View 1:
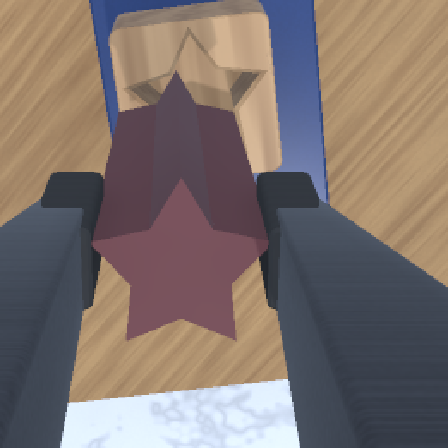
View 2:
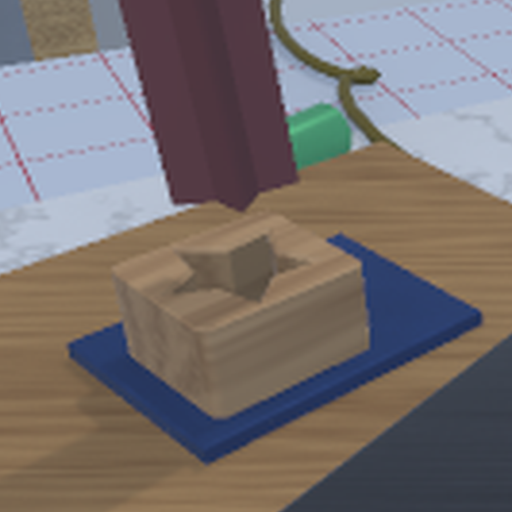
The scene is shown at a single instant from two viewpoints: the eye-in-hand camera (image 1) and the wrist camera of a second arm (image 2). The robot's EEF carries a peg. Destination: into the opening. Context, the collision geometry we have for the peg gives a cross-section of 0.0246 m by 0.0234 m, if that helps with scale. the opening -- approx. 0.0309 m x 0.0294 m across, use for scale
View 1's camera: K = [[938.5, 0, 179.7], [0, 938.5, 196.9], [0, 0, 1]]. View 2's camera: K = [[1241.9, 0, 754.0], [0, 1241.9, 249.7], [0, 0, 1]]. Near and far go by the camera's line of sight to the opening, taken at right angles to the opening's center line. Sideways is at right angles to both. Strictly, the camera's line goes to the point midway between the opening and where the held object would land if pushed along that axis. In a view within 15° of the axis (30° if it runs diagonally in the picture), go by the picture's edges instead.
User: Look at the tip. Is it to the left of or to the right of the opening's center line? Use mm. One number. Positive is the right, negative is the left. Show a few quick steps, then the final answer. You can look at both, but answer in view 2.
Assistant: Tip at (235, 185), opening at (237, 265)
Gap along the axis ≈ 21.2 mm
Pushed straight in, it lands at (249, 273)
Its miss has a component of 10.3 px to the right
Scale that way ≈ 4.98 px/mm
Offset = 10.3 / 4.98 = 2.1 mm
Final answer: 2.1
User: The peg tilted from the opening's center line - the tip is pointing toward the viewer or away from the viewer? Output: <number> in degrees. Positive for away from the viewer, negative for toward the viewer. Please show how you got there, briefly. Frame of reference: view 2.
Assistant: Tip at (235, 185)
30 mm back along its center line: (203, 49)
If it were straight, that would be at (212, 48)
The difference has a component of 0.4 px toward the viewer
At about 1.77 px/mm, that's 0.4 / 1.77 = 0.2 mm
Its tail end leans asin(0.2 / 30) = 0° that way
Final answer: 0
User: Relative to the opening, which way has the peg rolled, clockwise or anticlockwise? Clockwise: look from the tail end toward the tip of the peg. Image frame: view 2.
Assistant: clockwise
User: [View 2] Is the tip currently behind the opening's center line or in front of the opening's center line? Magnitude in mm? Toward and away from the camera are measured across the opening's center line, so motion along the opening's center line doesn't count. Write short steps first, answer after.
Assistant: View 2: tip at (235, 185), opening at (237, 265)
View 1: tip at (176, 129), opening at (197, 102)
Let g be the gap along the axis, d the offset away from view 2's camera, and s the offset to the right in view 2
s ≈ 2.1 mm
In view 2 it looks 16.4 mm out along the axis: 0.88 g + 0.48 d = 16.4
In view 1 it looks -4.9 mm across the axis (right is positive): 0.91 d - 0.41 s = -4.9
Solving: g = 21.1 mm, d = -4.4 mm
Final answer: 4.4 mm in front
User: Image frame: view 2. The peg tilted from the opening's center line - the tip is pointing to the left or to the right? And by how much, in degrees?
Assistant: 3° right
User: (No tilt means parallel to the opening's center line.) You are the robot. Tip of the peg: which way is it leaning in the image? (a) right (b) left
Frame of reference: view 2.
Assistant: a
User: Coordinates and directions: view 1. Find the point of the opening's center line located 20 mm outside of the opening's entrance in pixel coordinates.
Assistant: (198, 126)
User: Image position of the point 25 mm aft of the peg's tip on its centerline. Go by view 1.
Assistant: (177, 160)
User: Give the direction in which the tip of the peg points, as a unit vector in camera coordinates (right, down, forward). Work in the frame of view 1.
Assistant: [-0.01, -0.30, 0.95]
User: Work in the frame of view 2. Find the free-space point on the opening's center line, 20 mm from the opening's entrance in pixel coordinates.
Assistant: (223, 182)
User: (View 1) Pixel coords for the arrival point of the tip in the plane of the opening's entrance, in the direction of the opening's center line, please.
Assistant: (176, 104)
